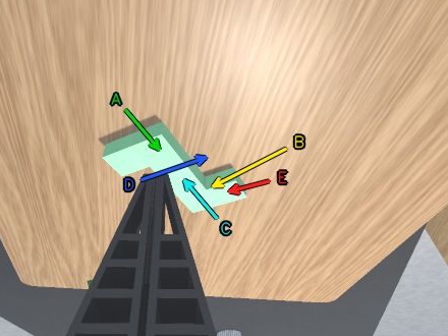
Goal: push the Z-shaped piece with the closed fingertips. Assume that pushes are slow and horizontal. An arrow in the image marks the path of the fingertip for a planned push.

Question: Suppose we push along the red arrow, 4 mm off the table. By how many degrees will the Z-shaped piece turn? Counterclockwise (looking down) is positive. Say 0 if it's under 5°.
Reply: -12
